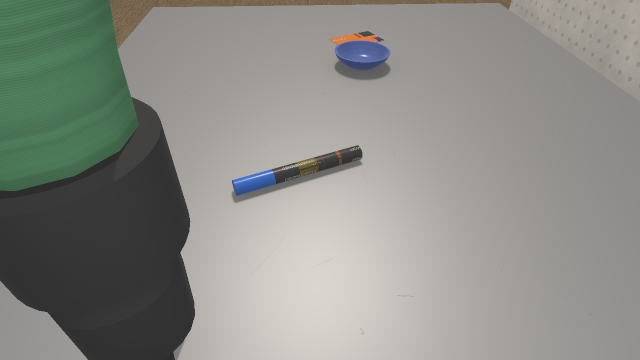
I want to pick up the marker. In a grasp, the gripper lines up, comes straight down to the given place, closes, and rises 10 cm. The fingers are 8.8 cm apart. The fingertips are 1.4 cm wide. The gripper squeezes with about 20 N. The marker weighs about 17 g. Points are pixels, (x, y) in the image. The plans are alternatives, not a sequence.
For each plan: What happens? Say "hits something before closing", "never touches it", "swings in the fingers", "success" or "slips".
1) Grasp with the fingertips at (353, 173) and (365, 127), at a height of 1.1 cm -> slips
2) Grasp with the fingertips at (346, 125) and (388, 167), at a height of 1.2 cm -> never touches it
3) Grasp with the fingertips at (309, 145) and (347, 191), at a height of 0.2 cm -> success
